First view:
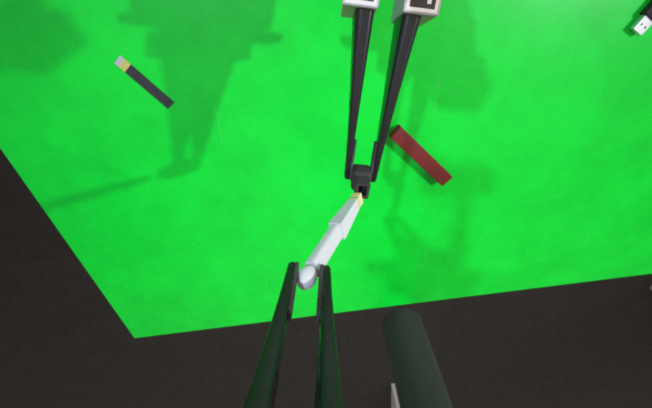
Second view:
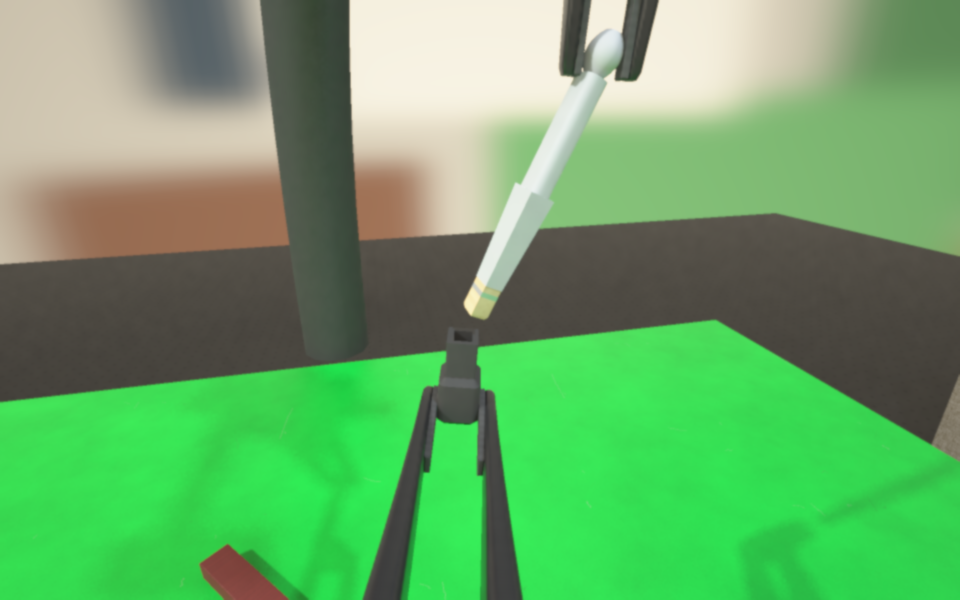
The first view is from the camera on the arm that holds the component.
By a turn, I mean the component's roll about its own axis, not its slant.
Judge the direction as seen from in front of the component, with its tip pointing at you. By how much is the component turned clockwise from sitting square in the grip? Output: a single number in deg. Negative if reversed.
+21
